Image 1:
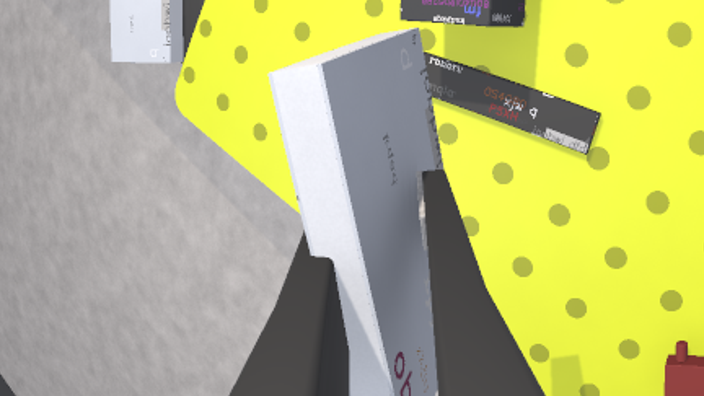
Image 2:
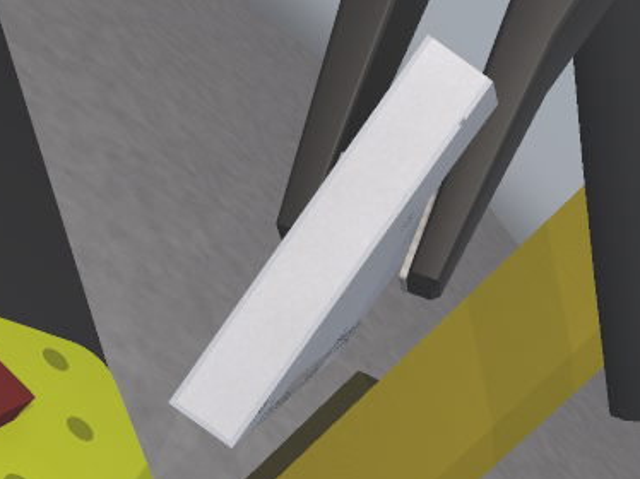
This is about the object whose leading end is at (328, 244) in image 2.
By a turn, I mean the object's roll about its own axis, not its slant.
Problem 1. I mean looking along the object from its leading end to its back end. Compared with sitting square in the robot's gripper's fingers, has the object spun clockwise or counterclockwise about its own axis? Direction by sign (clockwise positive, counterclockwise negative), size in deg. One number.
17
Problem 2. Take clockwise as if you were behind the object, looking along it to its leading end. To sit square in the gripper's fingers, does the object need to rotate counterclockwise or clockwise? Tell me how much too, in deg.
clockwise, 17 deg
